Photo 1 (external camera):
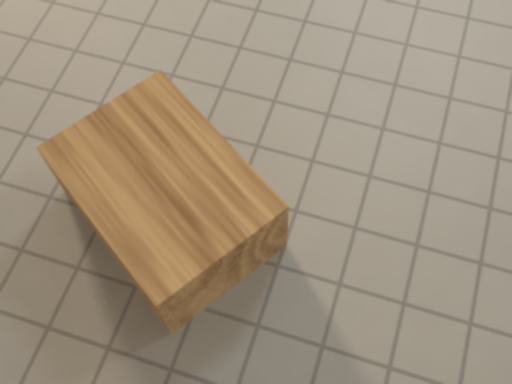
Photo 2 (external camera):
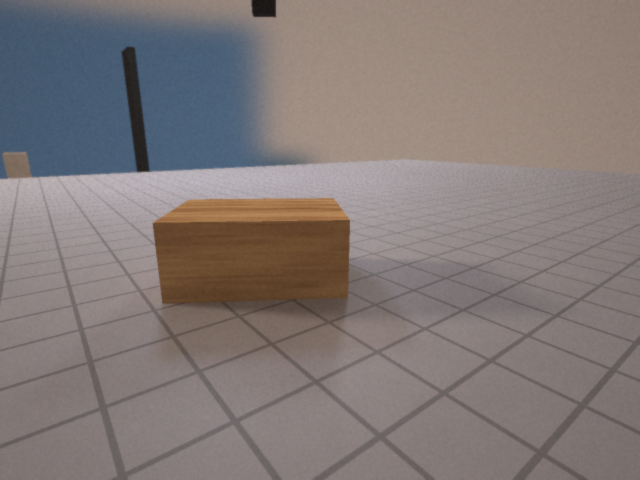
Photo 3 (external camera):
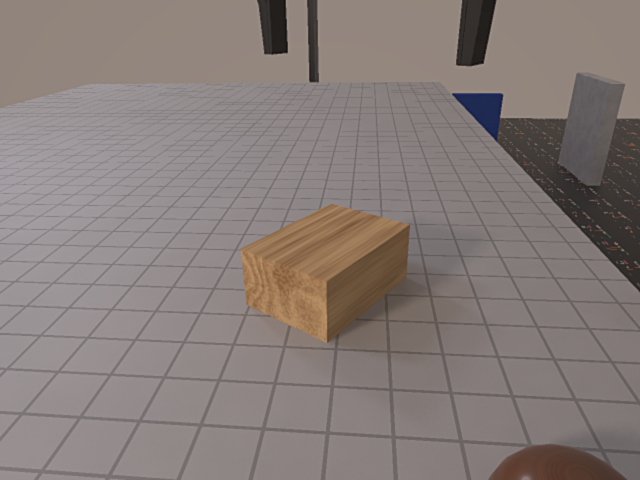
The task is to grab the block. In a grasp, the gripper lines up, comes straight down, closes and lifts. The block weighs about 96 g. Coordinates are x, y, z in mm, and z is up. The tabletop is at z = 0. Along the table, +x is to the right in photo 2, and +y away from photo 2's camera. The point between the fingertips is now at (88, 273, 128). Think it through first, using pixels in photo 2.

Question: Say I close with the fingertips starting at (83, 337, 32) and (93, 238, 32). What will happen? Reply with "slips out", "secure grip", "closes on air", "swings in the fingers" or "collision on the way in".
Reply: Open fingertips: (267, 199) and (256, 246)
Their height above the table: 32 mm
Way in: clear.
The fingers overlap it by 3 mm from their tips.
Width at the pads: 56 mm
Once gripped, the pads press on it head-on.
Weight: about 96 g
Center of mass: (260, 243), 2 mm horizontally from the middle of where it's gripped
The pads can hold that.
Answer: secure grip
